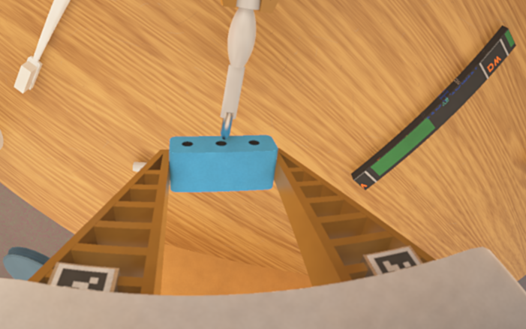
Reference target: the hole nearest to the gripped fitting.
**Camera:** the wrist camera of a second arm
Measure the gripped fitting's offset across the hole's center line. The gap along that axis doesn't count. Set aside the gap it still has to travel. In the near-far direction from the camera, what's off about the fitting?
It's too far from the camera.

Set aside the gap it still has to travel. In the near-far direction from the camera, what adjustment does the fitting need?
Move it nearer the camera.

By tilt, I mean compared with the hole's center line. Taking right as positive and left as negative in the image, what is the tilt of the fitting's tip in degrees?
-7°

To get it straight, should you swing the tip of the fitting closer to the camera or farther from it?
closer

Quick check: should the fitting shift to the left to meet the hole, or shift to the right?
It should shift to the left.

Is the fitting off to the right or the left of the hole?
It's off to the right.
